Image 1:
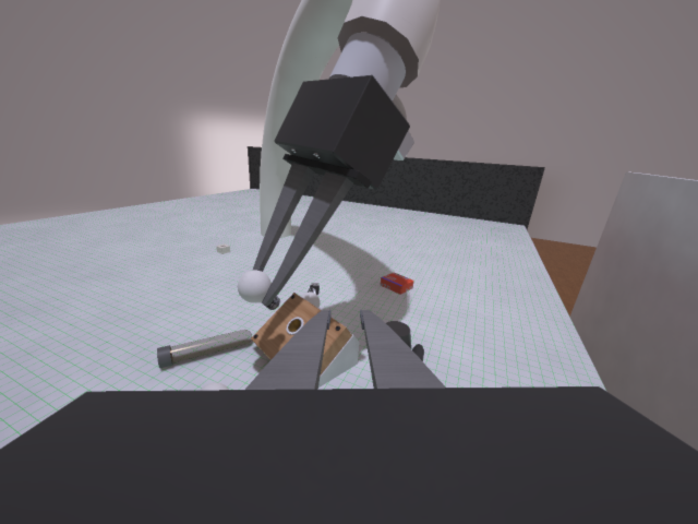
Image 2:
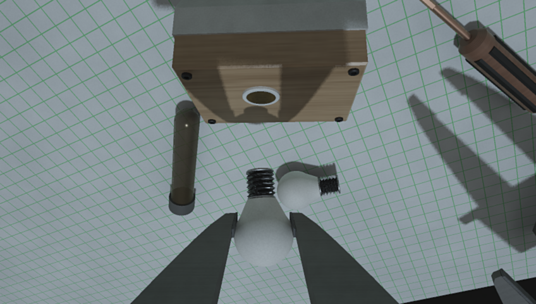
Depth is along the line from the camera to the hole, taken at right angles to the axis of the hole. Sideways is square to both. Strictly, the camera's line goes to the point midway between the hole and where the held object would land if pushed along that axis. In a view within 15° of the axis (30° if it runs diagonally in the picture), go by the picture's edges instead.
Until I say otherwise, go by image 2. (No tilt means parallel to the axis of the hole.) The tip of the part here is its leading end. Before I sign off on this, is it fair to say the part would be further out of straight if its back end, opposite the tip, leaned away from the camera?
Yes
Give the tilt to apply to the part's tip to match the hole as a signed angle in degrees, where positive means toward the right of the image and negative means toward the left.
+4°
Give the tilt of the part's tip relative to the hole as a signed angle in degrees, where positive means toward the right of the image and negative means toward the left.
-4°
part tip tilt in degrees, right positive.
-4
